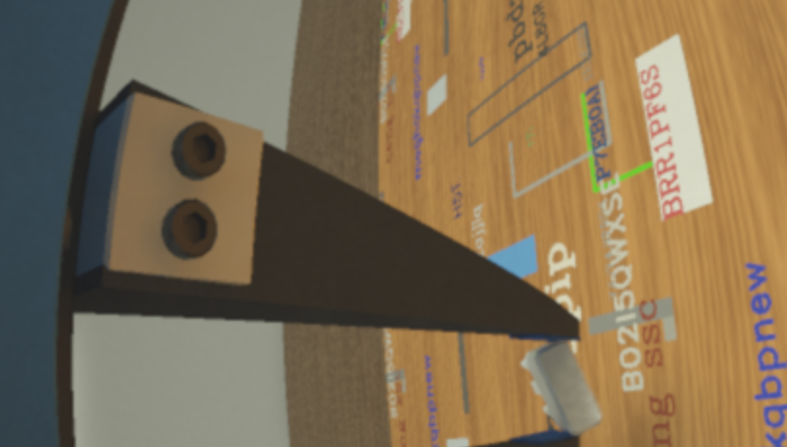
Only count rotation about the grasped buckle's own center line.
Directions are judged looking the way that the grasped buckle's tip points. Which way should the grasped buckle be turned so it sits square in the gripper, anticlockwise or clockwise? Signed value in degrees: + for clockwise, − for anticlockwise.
26

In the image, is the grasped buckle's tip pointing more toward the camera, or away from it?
Away
